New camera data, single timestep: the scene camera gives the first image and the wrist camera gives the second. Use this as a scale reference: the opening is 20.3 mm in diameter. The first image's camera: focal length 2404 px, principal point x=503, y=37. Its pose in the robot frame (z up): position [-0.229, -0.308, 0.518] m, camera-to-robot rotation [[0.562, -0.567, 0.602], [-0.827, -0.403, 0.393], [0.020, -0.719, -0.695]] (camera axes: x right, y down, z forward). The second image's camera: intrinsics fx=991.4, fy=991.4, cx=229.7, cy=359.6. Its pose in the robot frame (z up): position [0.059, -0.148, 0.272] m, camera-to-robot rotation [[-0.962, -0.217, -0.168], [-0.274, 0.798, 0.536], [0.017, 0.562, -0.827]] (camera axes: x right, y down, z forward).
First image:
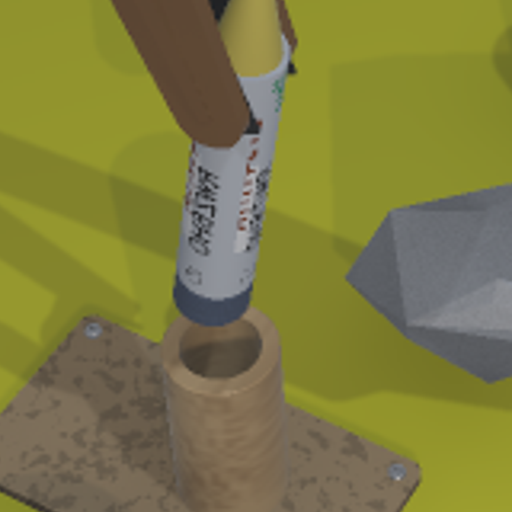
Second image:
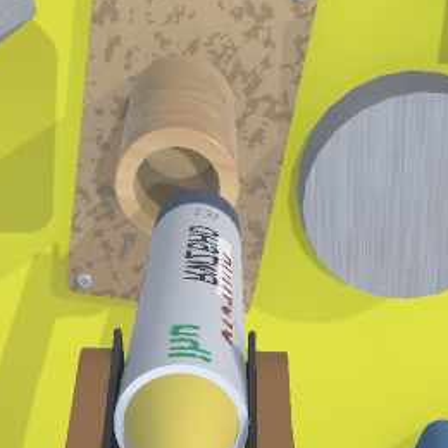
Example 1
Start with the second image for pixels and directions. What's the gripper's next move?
Swing the held marker's rear end 9° away from the camera, pivoting on its leading end. Shift the held marker 5 mm left and 2 mm away from the camera. Then slide it straight in.
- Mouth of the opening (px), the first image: x=220, y=346
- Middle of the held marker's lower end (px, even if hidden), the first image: x=211, y=297
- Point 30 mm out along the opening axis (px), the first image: x=212, y=265
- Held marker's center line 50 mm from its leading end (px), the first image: x=231, y=159
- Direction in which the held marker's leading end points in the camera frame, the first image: [-0.17, 0.68, 0.71]
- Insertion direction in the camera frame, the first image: [-0.02, 0.72, 0.70]
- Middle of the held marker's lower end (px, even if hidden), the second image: x=197, y=229
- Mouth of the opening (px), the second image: x=176, y=187
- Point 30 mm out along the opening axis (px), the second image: x=173, y=247
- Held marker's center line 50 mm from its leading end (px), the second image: x=190, y=321
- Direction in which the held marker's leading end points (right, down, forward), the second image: [0.00, -0.43, 0.90]
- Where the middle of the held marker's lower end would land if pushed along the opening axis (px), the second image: x=198, y=181
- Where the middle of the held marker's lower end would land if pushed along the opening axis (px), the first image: x=218, y=363

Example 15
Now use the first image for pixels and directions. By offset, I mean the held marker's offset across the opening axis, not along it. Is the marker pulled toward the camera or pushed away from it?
pulled

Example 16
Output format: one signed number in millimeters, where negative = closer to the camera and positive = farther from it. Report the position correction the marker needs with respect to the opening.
5
